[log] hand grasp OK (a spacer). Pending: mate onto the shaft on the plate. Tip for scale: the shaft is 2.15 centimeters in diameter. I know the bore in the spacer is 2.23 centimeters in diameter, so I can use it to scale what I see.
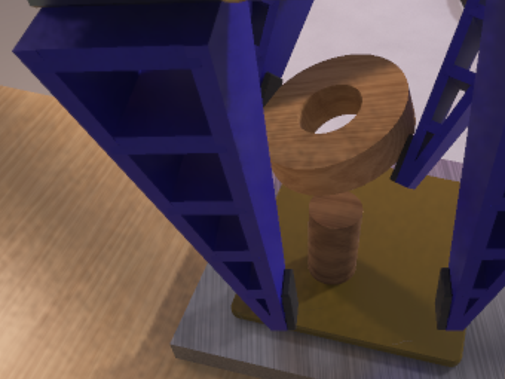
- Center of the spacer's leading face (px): [340, 137]
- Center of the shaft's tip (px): [335, 208]
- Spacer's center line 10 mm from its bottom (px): [331, 114]
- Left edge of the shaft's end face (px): [308, 206]
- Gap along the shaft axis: 34 mm
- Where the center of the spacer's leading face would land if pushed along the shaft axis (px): [336, 208]
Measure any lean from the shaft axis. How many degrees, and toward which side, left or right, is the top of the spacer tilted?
20 degrees, left
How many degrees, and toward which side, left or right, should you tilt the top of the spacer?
20 degrees, right
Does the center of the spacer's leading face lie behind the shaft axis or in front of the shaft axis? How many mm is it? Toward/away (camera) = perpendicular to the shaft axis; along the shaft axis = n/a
0 mm
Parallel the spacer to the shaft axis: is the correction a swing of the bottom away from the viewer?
No
